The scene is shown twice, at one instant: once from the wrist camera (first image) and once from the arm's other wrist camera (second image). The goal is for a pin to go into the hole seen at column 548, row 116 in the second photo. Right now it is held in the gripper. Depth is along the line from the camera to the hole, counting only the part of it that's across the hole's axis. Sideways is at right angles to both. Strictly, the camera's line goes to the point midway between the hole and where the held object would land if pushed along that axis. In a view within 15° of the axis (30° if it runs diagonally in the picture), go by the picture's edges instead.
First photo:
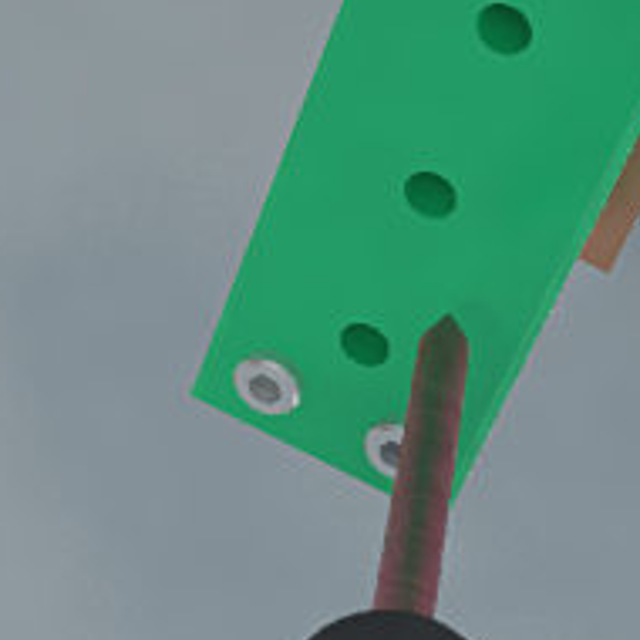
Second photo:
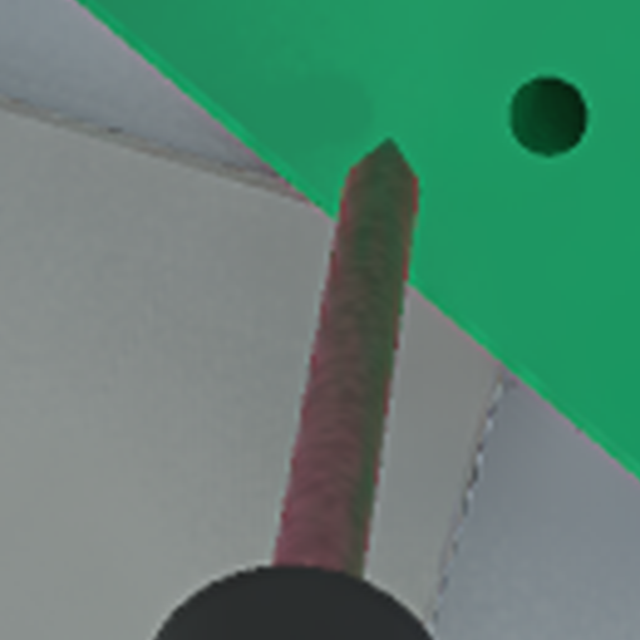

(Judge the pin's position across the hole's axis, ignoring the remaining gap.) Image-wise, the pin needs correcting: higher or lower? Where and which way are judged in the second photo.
Higher

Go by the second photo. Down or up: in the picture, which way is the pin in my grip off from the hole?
down

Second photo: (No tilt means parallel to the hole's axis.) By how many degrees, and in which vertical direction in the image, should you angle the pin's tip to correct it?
18.0° down

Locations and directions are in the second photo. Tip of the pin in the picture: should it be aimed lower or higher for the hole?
lower

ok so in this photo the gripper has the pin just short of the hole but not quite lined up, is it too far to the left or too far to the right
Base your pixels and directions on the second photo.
too far to the left

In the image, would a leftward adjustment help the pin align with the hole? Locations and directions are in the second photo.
No

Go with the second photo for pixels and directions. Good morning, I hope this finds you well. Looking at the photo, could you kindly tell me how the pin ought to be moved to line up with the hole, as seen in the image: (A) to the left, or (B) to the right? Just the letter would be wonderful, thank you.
B

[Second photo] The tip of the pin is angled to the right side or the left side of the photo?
It is angled to the left side.

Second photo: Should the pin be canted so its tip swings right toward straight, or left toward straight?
Right

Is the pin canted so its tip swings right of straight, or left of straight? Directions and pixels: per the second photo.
Left
